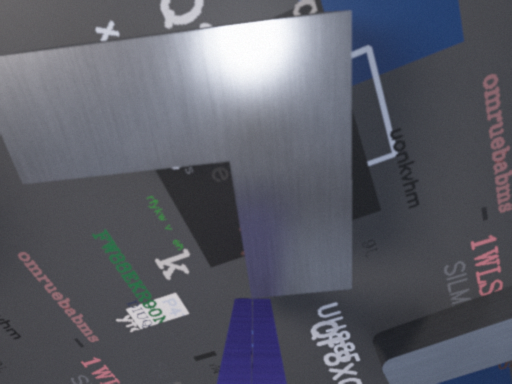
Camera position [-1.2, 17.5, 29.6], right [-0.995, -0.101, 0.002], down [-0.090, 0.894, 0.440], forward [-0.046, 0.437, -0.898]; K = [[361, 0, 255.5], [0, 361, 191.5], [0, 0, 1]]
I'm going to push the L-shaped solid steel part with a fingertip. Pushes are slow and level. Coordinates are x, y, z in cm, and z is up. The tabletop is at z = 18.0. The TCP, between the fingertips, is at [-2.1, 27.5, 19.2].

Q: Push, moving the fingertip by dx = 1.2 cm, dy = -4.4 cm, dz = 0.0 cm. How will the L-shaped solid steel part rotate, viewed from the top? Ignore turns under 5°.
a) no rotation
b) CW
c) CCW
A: a

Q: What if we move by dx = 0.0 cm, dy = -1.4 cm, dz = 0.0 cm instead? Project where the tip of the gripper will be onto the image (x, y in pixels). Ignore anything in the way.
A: [256, 279]
